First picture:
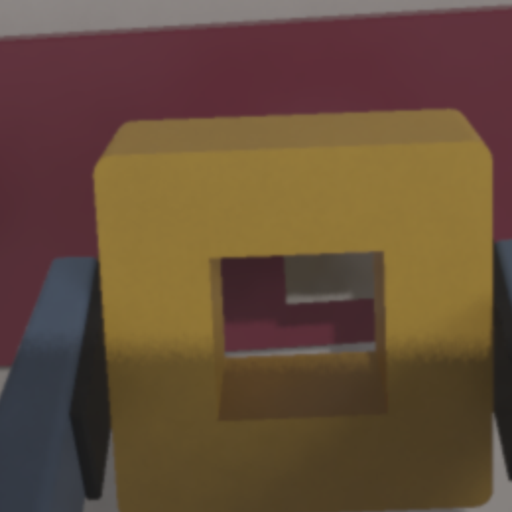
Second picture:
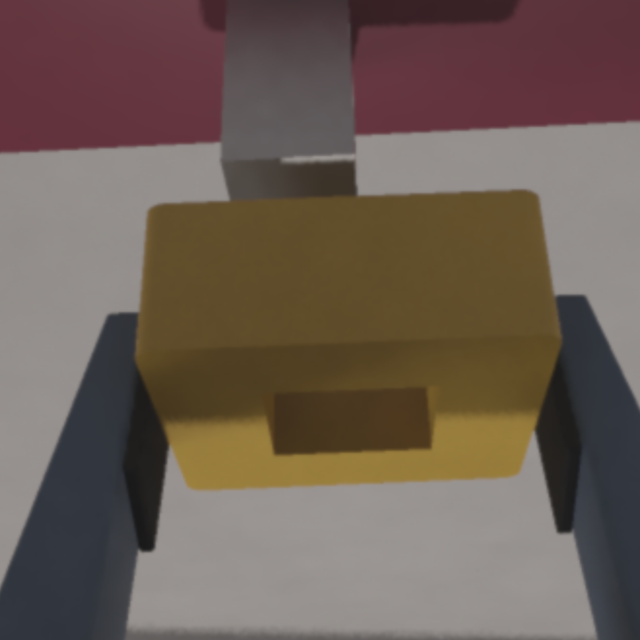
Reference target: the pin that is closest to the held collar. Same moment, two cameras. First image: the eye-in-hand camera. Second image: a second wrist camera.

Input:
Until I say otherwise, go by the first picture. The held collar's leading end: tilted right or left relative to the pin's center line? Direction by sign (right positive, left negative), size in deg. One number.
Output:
0.2

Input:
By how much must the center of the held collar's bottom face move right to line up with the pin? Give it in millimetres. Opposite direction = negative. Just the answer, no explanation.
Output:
6.9

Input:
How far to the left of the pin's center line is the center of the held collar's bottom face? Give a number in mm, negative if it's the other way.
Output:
6.9

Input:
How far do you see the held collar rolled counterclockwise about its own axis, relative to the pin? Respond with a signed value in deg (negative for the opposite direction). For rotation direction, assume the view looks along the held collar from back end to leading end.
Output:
-1.4

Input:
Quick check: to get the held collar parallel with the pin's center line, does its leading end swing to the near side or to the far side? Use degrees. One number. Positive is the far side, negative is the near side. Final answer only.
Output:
0.0

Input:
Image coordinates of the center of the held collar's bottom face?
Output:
(297, 282)

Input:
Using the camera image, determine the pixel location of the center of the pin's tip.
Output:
(343, 241)

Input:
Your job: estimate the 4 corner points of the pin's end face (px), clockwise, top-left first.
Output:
(279, 186), (401, 179), (407, 295), (287, 303)

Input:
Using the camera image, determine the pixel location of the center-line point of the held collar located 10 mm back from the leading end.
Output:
(298, 310)

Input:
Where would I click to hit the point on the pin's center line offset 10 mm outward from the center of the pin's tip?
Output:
(348, 265)

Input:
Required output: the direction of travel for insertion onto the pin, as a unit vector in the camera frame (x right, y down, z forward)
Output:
[-0.02, -0.18, 0.98]

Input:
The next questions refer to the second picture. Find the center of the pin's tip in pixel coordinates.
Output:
(292, 194)

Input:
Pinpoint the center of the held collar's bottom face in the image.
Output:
(346, 288)

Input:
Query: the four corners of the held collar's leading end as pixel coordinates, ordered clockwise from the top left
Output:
(143, 202), (541, 187), (503, 354), (194, 367)

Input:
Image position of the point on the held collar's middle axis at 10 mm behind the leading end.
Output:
(349, 360)

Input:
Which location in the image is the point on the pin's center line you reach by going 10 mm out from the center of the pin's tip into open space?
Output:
(293, 258)

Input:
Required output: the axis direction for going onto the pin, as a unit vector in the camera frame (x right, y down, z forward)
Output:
[-0.04, -0.82, 0.57]

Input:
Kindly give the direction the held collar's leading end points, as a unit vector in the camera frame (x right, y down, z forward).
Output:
[-0.04, -0.82, 0.57]

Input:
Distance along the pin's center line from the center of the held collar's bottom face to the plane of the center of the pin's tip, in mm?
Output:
14.9 mm

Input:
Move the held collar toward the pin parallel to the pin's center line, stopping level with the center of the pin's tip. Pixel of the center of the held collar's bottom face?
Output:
(343, 191)

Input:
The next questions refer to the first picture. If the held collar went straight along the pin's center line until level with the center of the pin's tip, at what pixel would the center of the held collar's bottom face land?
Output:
(296, 245)
